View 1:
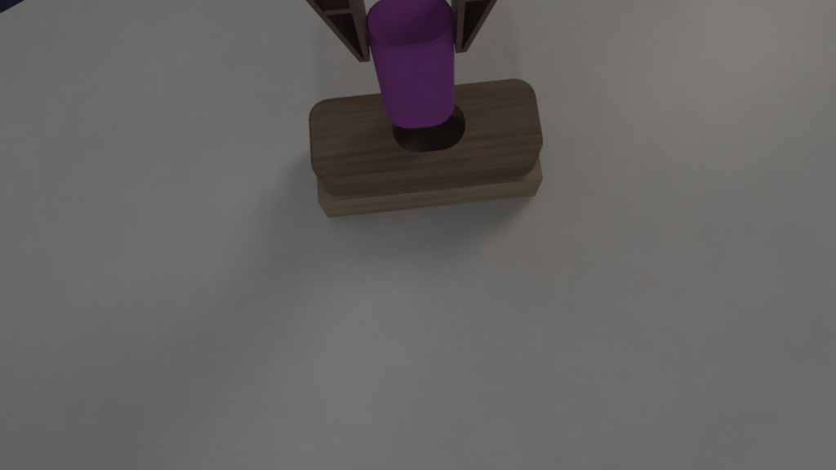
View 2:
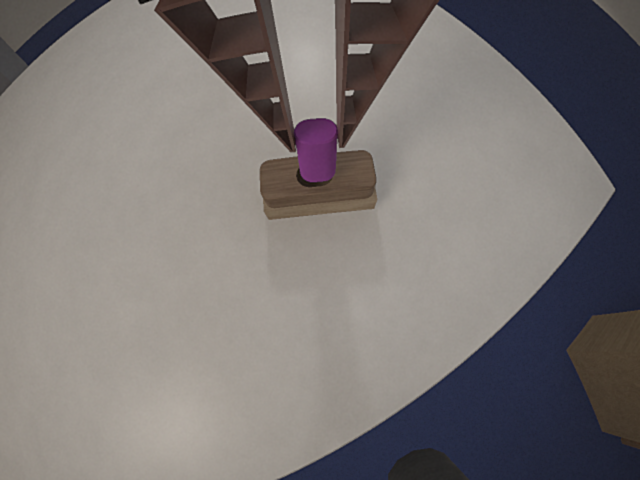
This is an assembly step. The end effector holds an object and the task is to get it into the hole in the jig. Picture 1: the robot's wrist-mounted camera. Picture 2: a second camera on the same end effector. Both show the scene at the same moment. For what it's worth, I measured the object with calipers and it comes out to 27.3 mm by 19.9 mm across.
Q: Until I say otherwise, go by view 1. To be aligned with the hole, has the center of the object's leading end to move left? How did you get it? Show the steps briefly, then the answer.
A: Lower end at (419, 105), hole at (428, 125)
Gap along the axis ≈ 11.5 mm
Pushed straight in, it lands at (420, 118)
Its miss has a component of 7.2 px left
Scale that way ≈ 2.43 px/mm
Offset = 7.2 / 2.43 = 3.0 mm
=> No
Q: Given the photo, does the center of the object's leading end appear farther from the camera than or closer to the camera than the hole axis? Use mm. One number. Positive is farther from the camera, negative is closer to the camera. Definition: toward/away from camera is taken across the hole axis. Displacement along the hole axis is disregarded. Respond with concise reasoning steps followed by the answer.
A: View 1: lower end at (419, 105), hole at (428, 125)
View 2: lower end at (318, 170), hole at (314, 174)
Let g be the gap along the axis, d the offset away from view 1's camera, and s the offset to the right in view 1
s ≈ -3.0 mm
In view 1 it looks 7.8 mm out along the axis: 0.43 g + 0.9 d + 0.01 s = 7.8
In view 2 it looks 2.3 mm out along the axis: 0.46 g - 0.89 d + 0.05 s = 2.3
Solving: g = 11.5 mm, d = 3.2 mm
=> 3.2
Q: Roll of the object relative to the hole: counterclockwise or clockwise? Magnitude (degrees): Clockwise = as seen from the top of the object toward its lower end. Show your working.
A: Across its lower end, its midline runs from (388, 108) to (451, 102)
Matched to the hole, that would run from (388, 109) to (451, 102)
So it's rolled about 1° clockwise
=> Clockwise, 1°
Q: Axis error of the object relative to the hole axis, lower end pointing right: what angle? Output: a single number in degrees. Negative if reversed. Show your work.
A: Lower end at (419, 105)
50 mm back along its center line: (410, 28)
If it were straight, that would be at (413, 30)
The difference has a component of 3.4 px left
At about 3.22 px/mm, that's 3.4 / 3.22 = 1.1 mm
Its top leans asin(1.1 / 50) = 1° that way, so its lower end points right
=> 1
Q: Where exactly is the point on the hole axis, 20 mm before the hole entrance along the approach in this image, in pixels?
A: (427, 102)
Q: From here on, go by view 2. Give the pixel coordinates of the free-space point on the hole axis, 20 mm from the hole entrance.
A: (313, 161)
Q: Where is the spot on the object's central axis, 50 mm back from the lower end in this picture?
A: (316, 134)
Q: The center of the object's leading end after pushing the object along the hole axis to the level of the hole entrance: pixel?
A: (318, 177)
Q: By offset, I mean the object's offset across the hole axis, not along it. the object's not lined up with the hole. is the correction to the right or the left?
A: to the left
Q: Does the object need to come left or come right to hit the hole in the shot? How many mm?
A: Left, 2.8 mm
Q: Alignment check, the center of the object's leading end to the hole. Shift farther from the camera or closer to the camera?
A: Farther
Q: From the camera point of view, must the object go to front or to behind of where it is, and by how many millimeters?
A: To behind, 3.3 mm
